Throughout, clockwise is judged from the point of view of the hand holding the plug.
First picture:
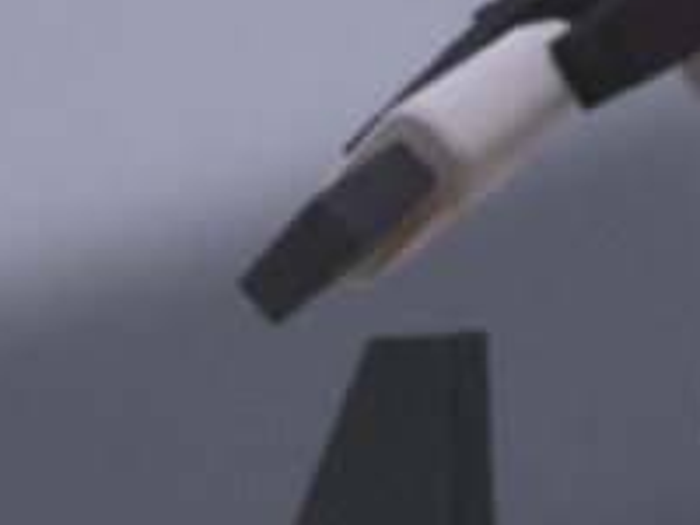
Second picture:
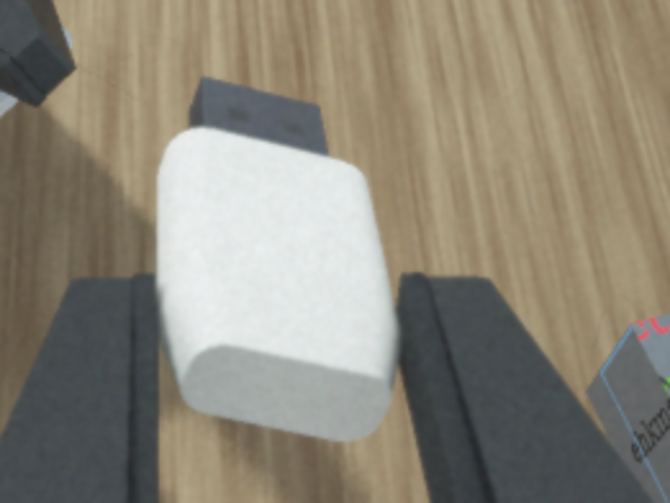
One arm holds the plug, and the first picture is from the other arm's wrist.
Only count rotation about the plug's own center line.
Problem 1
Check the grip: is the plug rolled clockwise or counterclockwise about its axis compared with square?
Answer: clockwise
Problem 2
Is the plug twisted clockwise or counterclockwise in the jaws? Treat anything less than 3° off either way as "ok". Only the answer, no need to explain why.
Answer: clockwise
